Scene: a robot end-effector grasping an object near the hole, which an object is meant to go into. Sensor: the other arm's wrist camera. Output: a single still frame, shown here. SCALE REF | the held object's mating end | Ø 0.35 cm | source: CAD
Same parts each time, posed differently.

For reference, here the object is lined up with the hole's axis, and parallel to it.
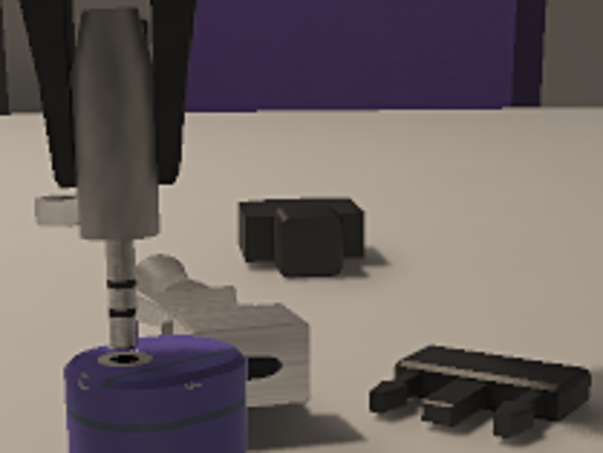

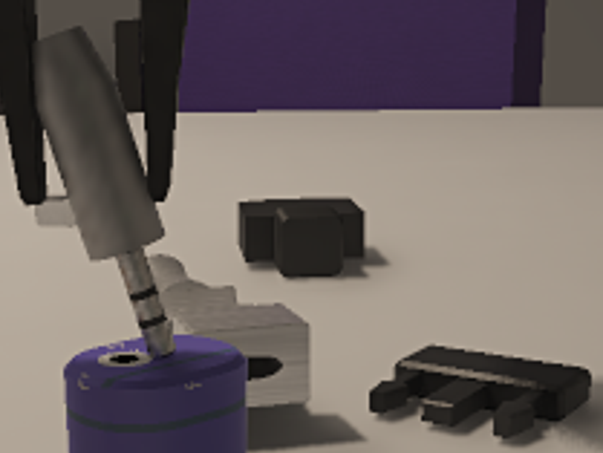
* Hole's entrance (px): (124,359)
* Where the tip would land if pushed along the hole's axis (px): (164,359)
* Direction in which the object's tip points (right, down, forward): [0.32, 0.92, 0.22]

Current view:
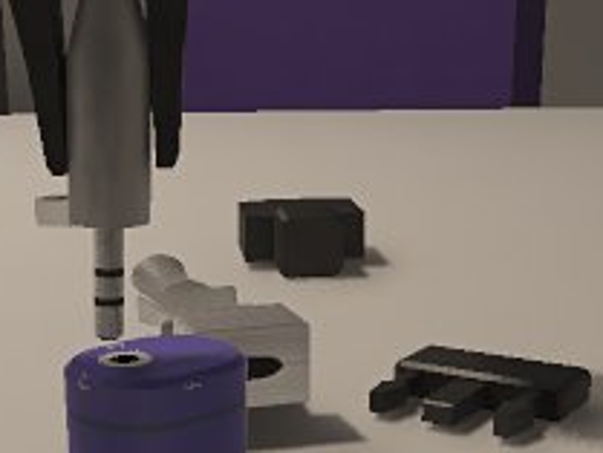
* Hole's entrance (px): (124,359)
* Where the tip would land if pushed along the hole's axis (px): (110,366)
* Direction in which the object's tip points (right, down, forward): [0.00, 0.96, 0.28]

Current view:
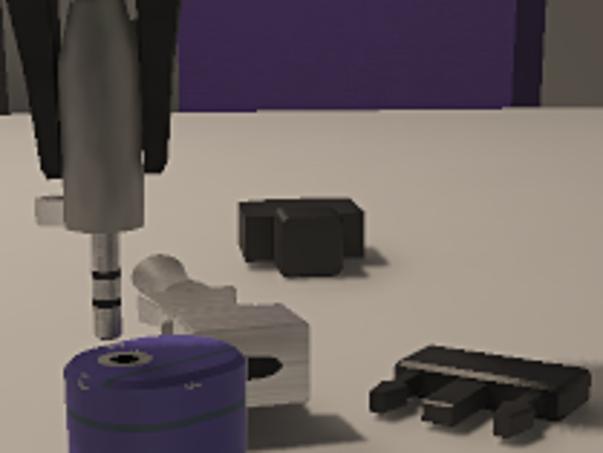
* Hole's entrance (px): (124,359)
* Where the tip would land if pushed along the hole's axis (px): (109,356)
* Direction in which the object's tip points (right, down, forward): [0.03, 0.95, 0.31]
